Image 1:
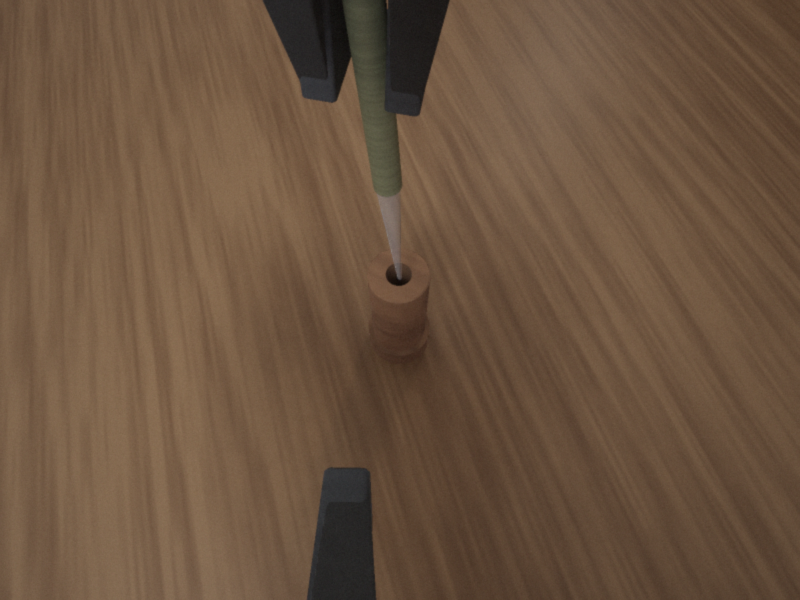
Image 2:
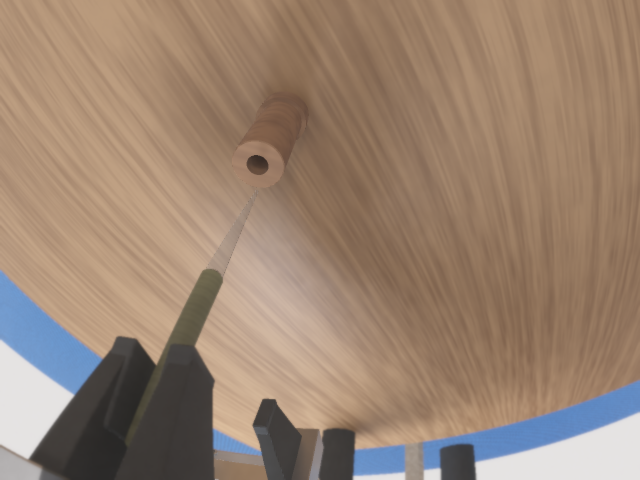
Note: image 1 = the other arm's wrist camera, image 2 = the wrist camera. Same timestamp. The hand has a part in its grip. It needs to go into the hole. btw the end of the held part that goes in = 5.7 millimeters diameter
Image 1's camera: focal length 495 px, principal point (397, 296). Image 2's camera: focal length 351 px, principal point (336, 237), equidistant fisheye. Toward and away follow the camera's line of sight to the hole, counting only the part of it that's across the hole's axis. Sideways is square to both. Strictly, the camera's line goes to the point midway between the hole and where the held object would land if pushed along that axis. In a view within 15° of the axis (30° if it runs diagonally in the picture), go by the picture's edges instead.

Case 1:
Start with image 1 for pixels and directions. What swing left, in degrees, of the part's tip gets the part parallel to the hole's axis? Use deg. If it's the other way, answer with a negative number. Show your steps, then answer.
Tip at (399, 277)
50 mm back along its center line: (385, 163)
If it were straight, that would be at (399, 165)
The difference has a component of 14.1 px left
At about 4.63 px/mm, that's 14.1 / 4.63 = 3.0 mm
Its back end leans asin(3.0 / 50) = 3° that way, so its tip points right
Final answer: 3

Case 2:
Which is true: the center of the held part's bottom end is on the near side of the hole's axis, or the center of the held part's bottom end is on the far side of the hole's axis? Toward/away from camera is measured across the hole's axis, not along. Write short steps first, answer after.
Image 1: tip at (399, 277), hole at (398, 274)
Image 2: tip at (256, 191), hole at (257, 165)
Let g be the gap along the axis, d the offset away from image 1's camera, and s the offset to the right in image 1
s ≈ 0.2 mm
In image 1 it looks -1.1 mm out along the axis: 0.49 g + 0.87 d = -1.1
In image 2 it looks 8.7 mm out along the axis: 0.55 g - 0.64 d - 0.54 s = 8.7
Solving: g = 8.8 mm, d = -6.2 mm
Final answer: Near side

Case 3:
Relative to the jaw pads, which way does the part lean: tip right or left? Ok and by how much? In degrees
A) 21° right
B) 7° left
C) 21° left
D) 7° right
D
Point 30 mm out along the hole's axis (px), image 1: (398, 220)
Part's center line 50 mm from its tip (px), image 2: (203, 296)
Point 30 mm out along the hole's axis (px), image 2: (233, 213)
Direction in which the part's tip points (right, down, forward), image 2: [0.13, -0.65, 0.75]
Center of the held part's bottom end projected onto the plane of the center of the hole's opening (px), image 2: (262, 178)
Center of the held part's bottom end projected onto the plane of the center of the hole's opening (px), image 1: (399, 291)

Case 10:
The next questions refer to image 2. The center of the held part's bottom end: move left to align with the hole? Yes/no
Yes

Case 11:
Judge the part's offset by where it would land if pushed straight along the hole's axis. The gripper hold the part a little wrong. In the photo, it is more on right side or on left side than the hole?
Right side
